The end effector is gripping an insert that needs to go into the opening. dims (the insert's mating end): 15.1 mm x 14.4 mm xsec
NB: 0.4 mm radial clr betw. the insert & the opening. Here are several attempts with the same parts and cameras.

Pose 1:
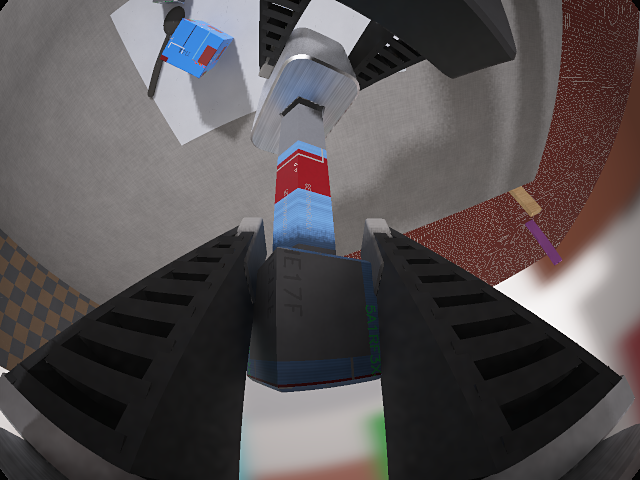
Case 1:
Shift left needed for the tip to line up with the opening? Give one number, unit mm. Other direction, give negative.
0
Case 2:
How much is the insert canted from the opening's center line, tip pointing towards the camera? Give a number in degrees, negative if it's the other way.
+0.1
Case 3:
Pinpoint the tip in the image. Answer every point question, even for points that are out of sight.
[302, 119]
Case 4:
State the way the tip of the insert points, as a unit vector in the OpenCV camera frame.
[-0.05, -0.89, 0.45]
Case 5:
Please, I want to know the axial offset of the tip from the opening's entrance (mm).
3

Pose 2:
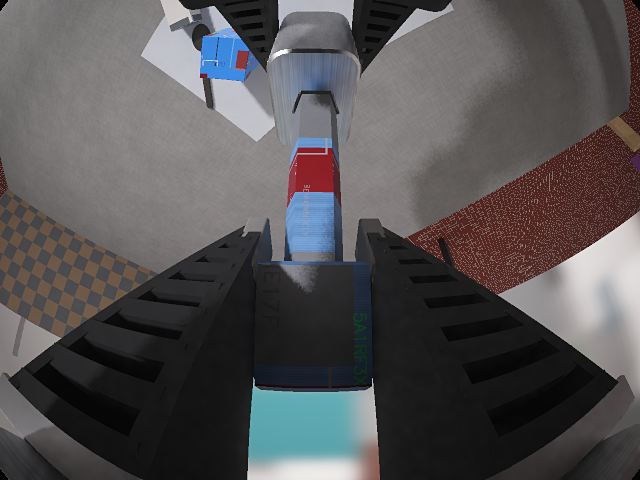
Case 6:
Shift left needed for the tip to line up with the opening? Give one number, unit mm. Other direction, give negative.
0
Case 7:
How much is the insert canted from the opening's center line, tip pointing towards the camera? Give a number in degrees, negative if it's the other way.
0.0
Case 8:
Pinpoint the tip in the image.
[315, 107]
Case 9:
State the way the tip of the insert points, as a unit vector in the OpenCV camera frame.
[0.00, -0.94, 0.34]
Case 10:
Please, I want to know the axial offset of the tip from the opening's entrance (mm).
0

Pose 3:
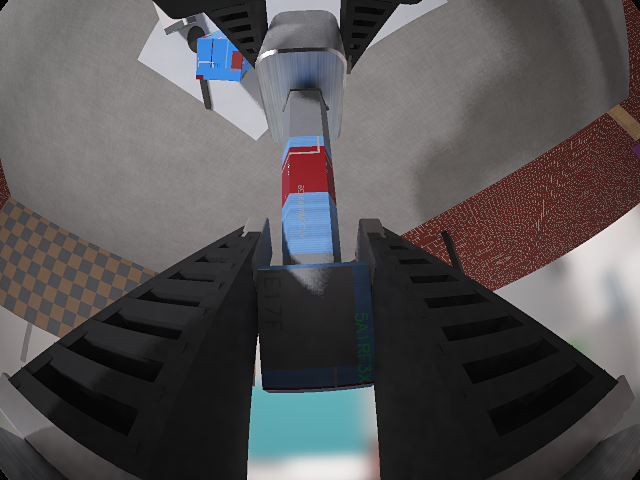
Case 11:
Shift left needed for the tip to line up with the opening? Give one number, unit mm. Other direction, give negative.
0
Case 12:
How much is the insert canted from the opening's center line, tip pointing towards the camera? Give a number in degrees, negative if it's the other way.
+1.4
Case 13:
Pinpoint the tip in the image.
[304, 103]
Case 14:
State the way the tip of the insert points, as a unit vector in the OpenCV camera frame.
[-0.06, -0.95, 0.30]
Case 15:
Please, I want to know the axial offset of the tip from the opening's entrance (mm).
2

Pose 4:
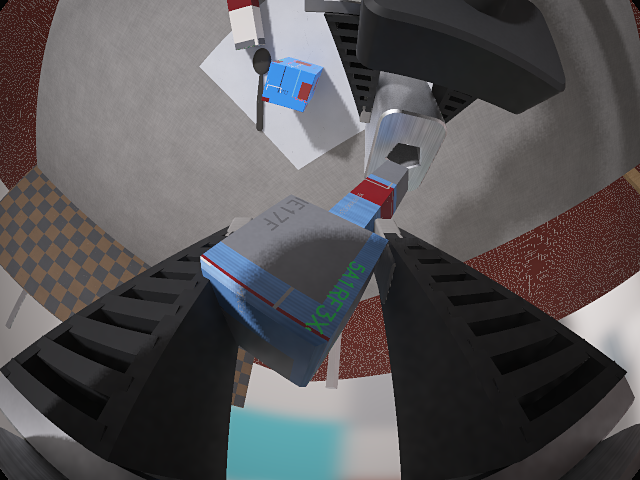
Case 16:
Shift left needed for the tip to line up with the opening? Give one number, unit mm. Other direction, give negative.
-6
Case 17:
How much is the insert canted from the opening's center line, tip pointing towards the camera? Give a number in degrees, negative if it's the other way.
-31.0
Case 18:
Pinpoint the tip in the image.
[393, 177]
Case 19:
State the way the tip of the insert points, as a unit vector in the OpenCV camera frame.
[0.49, -0.50, 0.71]
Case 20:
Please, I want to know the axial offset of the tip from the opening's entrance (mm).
12

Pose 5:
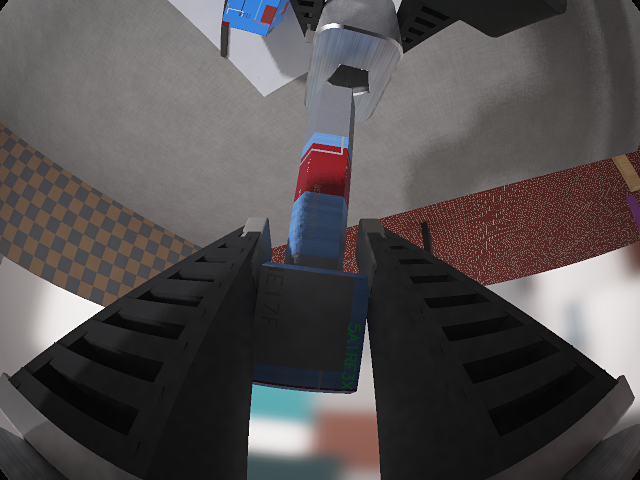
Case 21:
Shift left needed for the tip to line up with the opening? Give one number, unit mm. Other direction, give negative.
-4
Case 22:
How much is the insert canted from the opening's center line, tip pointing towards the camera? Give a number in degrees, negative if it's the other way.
-2.4
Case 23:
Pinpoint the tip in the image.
[335, 98]
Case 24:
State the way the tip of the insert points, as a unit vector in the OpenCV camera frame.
[0.12, -0.96, 0.24]
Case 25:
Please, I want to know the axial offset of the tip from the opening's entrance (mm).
11

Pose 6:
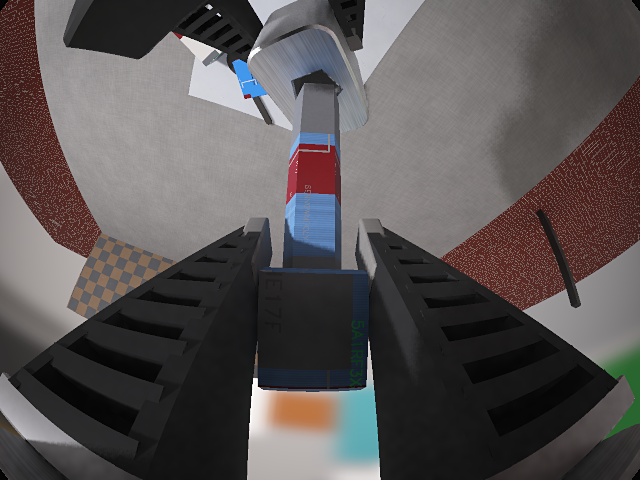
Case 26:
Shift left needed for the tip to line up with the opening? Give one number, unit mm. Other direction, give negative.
+1
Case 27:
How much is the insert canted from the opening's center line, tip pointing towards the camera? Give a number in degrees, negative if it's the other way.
+6.5
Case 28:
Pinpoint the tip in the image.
[317, 96]
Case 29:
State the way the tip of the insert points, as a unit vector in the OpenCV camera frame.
[0.02, -0.97, 0.23]
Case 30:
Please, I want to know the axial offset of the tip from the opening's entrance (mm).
1

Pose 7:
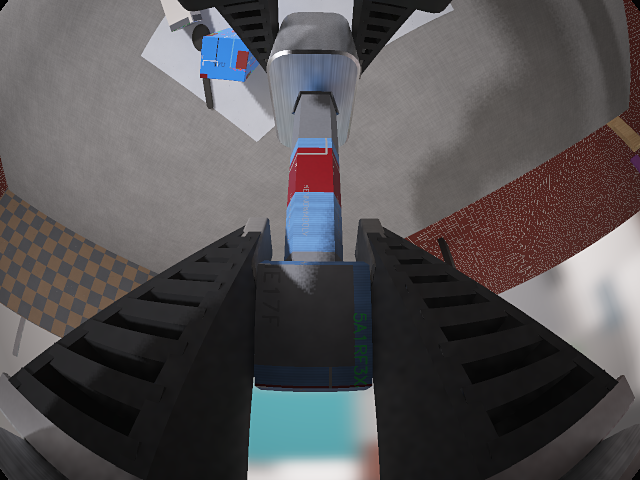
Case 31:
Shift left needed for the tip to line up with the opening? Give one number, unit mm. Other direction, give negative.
0
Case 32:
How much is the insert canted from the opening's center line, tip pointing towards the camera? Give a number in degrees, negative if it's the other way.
-0.1
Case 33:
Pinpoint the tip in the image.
[315, 107]
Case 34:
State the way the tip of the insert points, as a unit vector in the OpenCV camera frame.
[0.00, -0.94, 0.34]
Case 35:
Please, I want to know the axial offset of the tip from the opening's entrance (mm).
0

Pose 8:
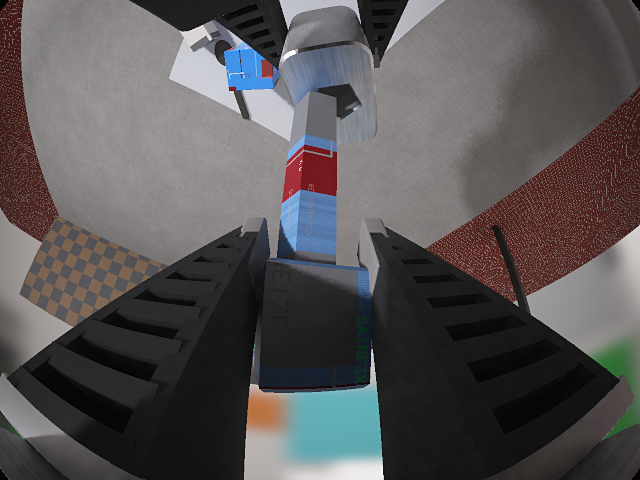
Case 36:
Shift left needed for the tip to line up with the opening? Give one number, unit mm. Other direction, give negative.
-7
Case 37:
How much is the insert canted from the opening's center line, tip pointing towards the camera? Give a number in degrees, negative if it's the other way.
+0.6
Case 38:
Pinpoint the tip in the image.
[317, 105]
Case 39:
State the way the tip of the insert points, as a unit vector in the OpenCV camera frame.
[0.03, -0.94, 0.33]
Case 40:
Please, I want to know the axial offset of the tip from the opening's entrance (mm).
0
